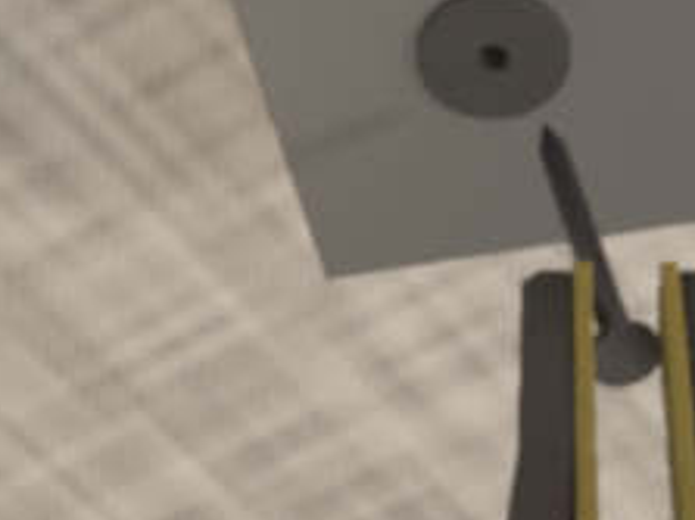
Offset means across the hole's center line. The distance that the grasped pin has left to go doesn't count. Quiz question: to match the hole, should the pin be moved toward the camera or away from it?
Toward it
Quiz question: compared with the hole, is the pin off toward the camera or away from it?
Away from it
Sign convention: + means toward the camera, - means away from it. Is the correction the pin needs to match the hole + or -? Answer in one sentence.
The correction is +.
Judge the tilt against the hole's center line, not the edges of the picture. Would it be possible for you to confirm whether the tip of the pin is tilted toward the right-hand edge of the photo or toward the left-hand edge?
It is tilted toward the left-hand edge.
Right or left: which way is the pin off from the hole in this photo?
It's off to the right.
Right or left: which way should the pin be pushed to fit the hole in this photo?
It should be pushed to the left.
